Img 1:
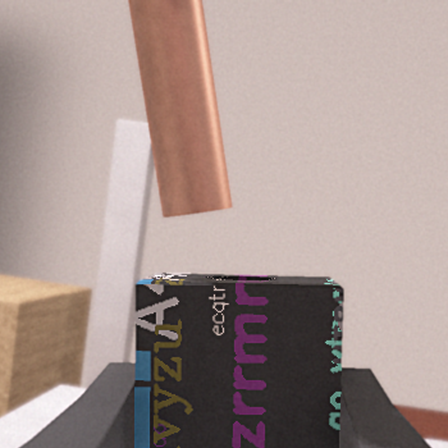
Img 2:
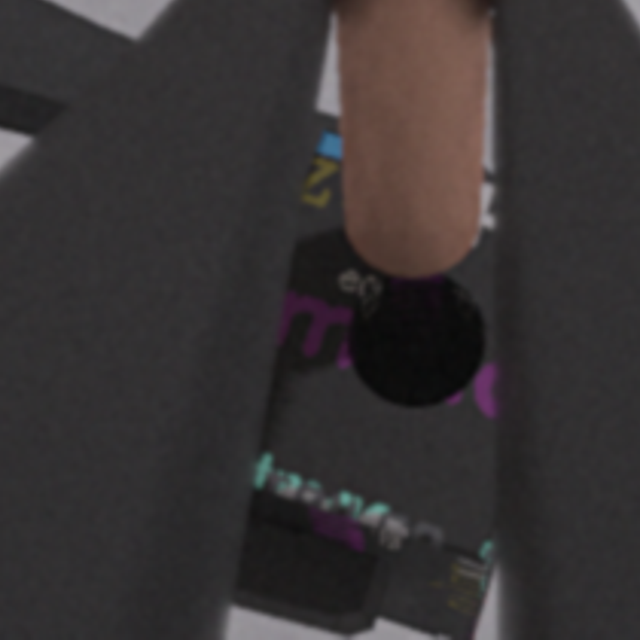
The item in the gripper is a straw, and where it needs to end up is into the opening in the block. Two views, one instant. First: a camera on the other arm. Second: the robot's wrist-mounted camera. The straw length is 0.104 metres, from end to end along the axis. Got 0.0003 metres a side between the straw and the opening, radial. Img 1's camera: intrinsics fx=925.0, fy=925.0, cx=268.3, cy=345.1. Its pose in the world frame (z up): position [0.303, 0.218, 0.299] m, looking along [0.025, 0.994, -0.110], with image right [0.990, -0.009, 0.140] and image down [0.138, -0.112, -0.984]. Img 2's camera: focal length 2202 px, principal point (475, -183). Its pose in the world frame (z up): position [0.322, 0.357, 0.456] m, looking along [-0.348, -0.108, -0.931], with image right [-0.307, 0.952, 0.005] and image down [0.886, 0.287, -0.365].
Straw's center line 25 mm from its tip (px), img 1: (168, 20)
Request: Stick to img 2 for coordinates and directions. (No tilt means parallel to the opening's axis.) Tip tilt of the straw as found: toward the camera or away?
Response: As found, the tip is tilted 9.9° toward the camera.
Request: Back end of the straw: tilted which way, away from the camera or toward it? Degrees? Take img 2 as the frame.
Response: Away from the camera, 9.9°
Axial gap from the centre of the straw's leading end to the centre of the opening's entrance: 8.8 mm
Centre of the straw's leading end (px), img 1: (197, 212)
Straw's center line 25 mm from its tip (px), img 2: (413, 22)
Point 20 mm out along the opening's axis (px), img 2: (417, 256)
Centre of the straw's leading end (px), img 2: (412, 214)
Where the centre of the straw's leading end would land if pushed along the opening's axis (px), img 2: (412, 251)
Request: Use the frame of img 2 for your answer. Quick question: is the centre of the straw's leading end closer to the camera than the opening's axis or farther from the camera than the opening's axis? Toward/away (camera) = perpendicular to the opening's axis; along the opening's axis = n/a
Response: Farther
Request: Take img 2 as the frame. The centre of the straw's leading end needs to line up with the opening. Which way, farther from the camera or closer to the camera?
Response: Closer
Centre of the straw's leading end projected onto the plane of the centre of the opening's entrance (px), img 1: (196, 277)
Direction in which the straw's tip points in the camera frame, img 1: [0.14, 0.97, 0.18]
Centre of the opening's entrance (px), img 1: (241, 278)
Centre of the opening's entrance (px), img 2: (416, 337)
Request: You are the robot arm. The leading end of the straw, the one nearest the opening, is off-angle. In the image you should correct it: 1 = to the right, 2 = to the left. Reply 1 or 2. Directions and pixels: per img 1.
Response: 2
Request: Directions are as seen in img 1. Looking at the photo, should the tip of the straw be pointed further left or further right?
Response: It should be pointed further left.
